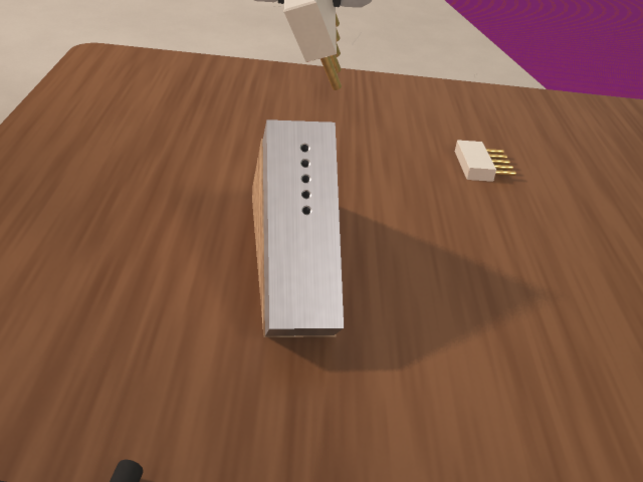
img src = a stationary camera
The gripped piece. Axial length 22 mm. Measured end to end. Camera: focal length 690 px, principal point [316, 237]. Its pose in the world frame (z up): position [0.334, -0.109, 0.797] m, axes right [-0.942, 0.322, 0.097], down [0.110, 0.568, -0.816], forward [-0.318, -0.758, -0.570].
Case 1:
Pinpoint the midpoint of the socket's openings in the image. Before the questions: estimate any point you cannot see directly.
[305, 178]
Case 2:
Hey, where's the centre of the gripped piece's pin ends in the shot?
[336, 54]
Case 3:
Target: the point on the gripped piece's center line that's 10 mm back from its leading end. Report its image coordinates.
[321, 16]
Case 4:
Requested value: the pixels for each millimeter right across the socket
3.3
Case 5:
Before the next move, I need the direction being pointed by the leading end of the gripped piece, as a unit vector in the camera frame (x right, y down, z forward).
[0.32, 0.56, 0.76]
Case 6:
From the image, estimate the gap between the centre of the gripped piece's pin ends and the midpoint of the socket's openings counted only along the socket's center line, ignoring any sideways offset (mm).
68.4 mm
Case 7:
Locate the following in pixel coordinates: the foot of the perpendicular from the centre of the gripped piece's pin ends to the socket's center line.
[350, 65]
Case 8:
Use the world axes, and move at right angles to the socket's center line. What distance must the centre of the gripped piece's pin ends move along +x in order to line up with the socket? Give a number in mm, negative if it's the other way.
-2.4
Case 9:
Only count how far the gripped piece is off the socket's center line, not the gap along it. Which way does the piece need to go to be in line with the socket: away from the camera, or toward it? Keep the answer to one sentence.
It needs to go toward the camera.
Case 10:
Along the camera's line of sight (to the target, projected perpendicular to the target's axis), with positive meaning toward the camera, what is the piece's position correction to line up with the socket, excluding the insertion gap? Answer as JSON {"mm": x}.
{"mm": 1.3}
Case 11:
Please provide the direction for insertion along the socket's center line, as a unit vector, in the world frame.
[-0.13, -0.62, -0.78]
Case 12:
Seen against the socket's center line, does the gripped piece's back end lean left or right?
Left
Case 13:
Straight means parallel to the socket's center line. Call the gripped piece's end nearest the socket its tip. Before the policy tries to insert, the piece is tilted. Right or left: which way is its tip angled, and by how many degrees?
Right, 32 degrees
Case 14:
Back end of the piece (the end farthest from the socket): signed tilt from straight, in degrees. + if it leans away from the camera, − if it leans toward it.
12°
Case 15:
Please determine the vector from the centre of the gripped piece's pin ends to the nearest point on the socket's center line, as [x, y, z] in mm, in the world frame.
[-2.4, 2.4, -1.5]
